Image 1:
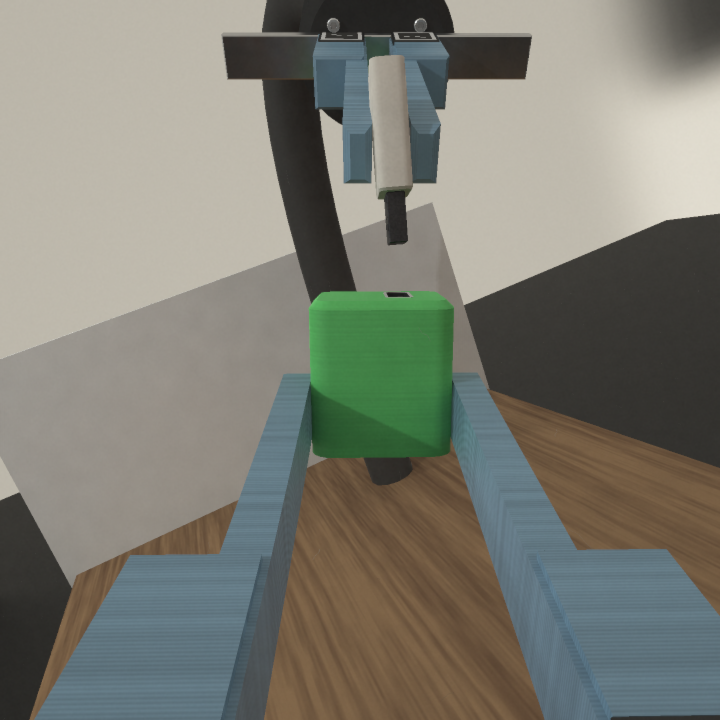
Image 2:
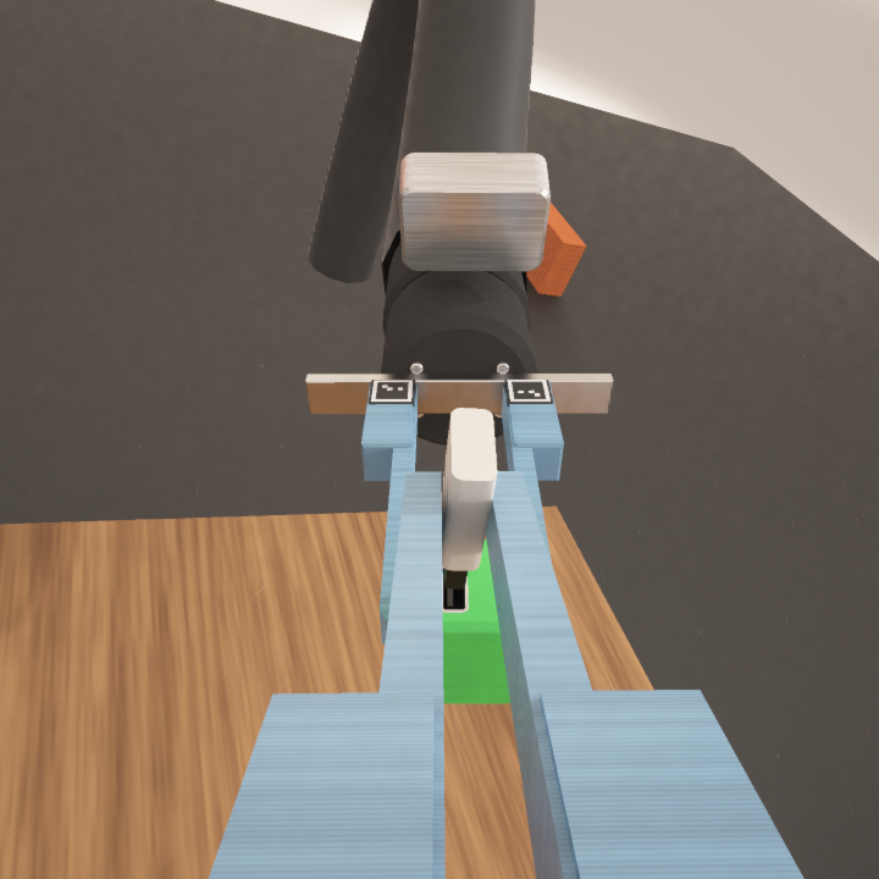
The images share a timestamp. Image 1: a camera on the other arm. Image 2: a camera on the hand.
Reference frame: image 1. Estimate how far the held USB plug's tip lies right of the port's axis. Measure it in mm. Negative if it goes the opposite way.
-0.1

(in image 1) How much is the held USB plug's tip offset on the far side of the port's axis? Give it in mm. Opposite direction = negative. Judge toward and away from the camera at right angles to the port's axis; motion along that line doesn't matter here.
+3.0

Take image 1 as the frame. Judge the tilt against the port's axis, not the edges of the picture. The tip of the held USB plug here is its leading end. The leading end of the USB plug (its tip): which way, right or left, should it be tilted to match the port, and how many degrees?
Left, 4°

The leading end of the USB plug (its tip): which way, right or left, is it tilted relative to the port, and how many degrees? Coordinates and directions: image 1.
Right, 4°

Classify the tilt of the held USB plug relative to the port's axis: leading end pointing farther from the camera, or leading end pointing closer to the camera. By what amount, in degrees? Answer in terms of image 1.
Closer, 3 degrees

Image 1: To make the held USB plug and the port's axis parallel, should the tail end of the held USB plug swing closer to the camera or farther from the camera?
Closer

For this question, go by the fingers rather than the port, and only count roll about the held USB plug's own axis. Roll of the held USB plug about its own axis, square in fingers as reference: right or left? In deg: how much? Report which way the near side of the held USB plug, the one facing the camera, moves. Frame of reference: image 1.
0 degrees
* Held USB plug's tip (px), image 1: (397, 243)
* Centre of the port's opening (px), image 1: (397, 294)
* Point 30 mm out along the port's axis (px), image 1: (398, 169)
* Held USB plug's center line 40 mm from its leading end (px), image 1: (385, 74)
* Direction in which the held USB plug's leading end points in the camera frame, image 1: [0.08, 0.99, 0.15]
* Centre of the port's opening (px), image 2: (453, 587)
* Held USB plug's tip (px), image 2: (454, 566)
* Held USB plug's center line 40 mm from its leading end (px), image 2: (472, 447)
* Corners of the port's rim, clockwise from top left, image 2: (442, 565), (464, 565), (465, 609), (443, 610)
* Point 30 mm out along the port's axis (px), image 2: (455, 504)
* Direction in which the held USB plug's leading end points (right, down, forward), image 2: [-0.08, 0.68, 0.73]
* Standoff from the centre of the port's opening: 12.5 mm
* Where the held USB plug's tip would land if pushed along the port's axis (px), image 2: (453, 597)
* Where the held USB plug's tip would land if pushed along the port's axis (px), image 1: (397, 293)

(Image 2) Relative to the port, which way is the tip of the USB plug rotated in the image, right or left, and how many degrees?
Left, 4 degrees

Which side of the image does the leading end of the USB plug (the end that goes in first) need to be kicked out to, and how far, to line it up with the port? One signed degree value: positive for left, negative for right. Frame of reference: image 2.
-4°
